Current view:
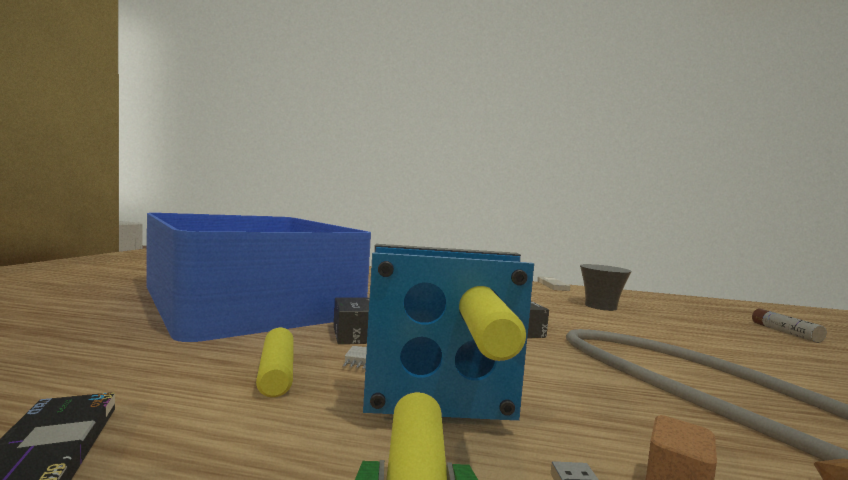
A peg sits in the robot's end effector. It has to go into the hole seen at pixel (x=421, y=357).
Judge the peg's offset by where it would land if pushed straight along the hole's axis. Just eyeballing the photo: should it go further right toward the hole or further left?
It should go further right.
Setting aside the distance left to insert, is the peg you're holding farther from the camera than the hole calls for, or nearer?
Farther
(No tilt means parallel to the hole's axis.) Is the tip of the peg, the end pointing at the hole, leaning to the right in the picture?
Yes
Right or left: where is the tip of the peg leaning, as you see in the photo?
right
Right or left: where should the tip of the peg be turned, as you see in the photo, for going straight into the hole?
left
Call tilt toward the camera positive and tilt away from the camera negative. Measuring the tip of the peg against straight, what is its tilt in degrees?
+2.7°
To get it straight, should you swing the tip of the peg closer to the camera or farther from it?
farther
